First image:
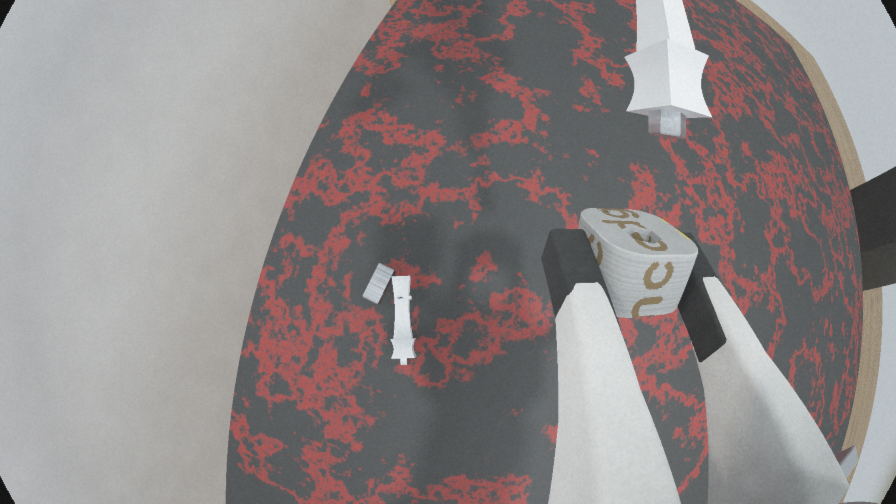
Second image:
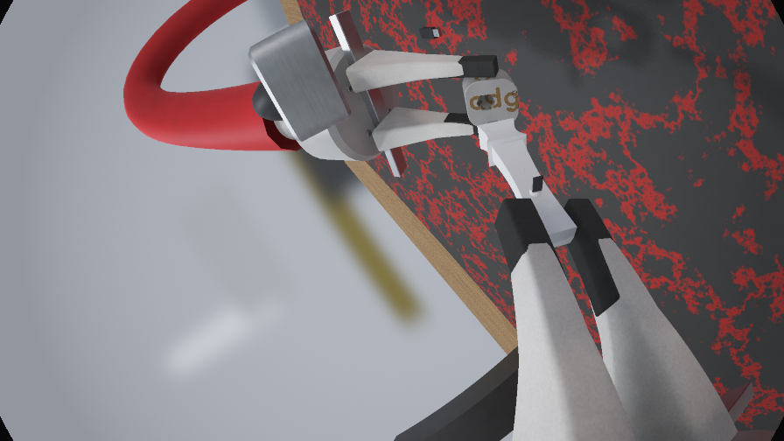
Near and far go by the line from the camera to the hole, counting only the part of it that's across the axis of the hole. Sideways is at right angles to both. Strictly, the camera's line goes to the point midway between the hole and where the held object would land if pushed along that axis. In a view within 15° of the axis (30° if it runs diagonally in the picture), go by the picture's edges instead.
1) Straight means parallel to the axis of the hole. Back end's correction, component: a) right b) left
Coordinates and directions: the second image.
b
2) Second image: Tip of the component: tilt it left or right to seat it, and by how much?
Right by 9.3°
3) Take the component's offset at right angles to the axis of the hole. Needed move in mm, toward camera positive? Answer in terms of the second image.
1.5 mm
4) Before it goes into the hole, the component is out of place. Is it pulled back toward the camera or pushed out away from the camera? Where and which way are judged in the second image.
Pushed out
